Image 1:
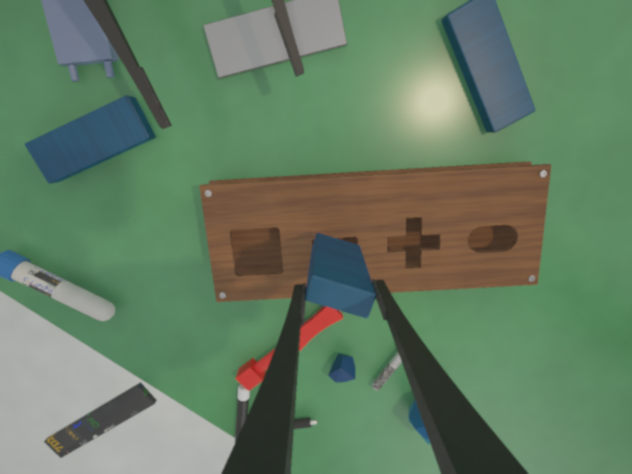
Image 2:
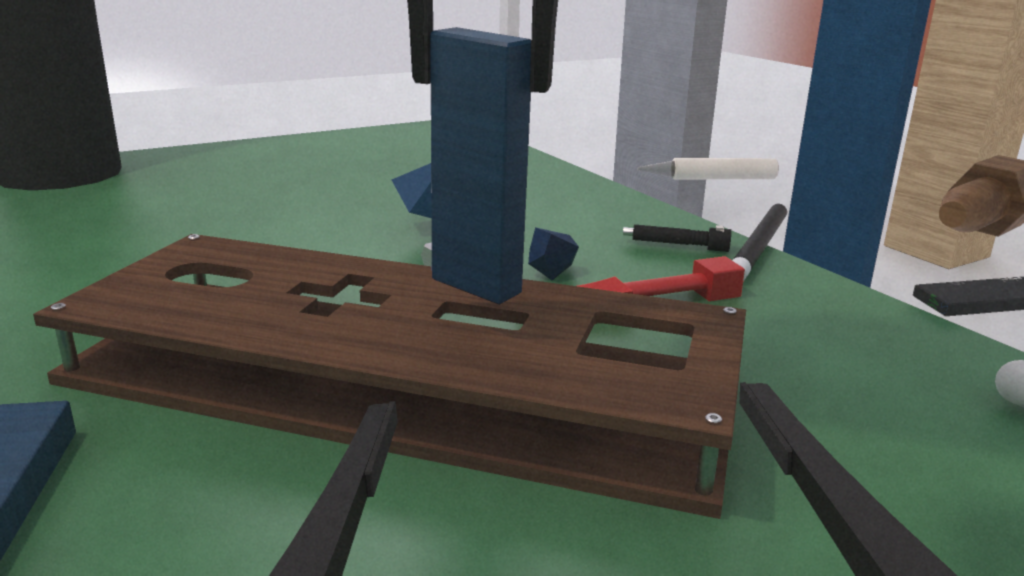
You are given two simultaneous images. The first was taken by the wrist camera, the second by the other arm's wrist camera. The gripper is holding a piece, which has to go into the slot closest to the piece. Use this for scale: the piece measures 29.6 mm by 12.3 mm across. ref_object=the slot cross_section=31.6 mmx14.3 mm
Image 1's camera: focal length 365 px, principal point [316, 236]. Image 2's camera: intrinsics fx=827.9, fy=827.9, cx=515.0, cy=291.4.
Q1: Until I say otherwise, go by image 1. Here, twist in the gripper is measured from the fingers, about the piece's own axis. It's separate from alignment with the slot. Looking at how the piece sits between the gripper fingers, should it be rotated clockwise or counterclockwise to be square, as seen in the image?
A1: Counterclockwise

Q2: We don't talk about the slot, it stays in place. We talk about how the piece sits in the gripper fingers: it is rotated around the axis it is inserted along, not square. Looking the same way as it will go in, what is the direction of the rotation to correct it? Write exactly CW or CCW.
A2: CCW

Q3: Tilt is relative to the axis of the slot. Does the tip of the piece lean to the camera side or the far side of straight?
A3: It leans to the far side, by 1.8°.

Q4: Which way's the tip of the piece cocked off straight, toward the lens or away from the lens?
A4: Away

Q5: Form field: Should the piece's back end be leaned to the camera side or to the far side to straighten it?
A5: The back end should be leaned 1.8° to the far side.

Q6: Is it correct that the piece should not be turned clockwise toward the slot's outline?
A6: Yes

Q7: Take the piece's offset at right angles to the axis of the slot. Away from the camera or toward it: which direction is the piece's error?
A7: Toward the camera.

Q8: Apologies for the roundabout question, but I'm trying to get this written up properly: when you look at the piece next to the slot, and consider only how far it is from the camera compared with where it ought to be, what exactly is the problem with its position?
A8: It's too close to the camera
